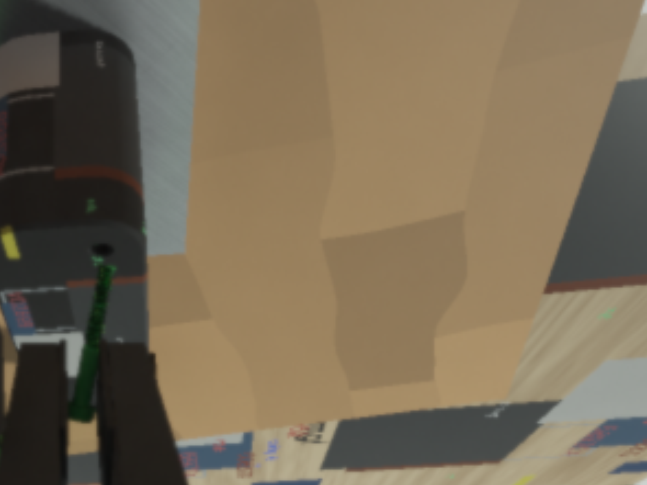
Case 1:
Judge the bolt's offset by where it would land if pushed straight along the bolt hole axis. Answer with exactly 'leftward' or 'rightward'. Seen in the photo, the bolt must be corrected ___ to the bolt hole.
leftward
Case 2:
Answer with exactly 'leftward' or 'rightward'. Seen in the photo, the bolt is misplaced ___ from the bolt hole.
rightward
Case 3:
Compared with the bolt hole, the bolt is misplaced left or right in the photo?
Right
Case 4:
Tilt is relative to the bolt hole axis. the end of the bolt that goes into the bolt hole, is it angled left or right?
right
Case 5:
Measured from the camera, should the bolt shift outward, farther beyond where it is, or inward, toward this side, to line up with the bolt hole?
Outward
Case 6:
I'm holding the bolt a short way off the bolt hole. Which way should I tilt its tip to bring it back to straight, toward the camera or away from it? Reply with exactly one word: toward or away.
away
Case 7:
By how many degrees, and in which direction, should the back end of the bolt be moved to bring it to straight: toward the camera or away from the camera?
31°, toward the camera
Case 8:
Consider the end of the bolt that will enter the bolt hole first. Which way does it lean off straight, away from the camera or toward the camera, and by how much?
Toward the camera, 31°
